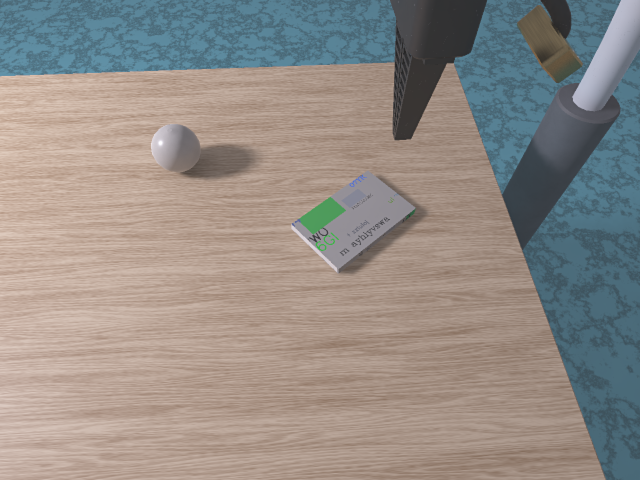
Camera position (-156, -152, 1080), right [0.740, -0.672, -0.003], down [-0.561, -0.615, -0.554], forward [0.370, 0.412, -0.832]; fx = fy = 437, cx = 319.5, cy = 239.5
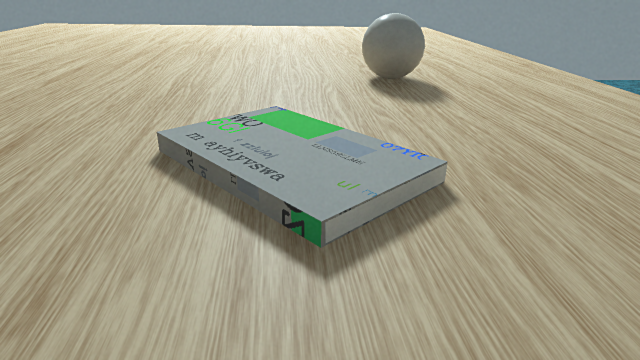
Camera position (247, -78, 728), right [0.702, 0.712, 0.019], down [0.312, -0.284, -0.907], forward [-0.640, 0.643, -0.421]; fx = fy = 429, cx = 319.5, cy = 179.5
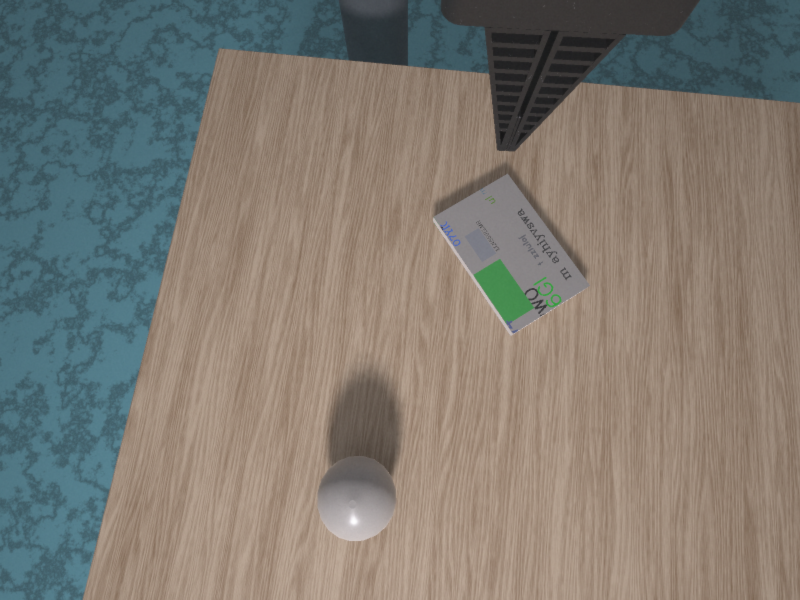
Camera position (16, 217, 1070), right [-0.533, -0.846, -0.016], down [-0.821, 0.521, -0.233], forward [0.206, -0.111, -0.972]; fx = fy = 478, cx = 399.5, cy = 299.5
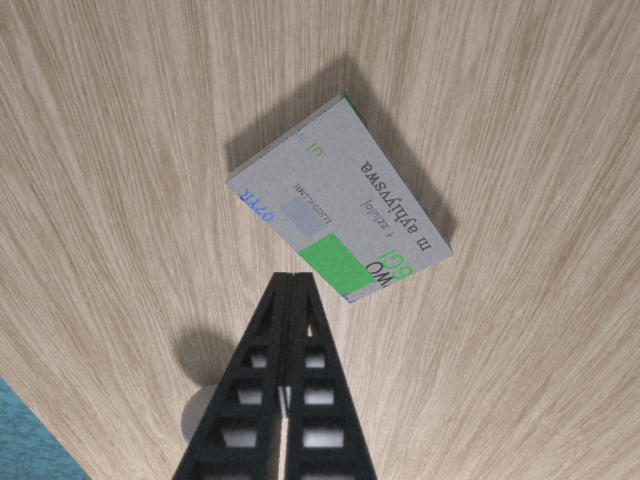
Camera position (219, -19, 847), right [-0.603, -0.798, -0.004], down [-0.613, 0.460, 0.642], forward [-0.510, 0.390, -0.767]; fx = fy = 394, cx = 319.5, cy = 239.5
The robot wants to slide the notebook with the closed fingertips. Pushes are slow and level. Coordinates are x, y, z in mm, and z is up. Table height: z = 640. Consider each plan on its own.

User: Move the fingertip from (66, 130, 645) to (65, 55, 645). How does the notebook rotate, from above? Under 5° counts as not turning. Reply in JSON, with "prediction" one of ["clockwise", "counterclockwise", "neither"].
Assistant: {"prediction": "counterclockwise"}

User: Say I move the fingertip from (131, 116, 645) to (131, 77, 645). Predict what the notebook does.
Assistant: It slides, and turns clockwise by about 20° (seen from above).
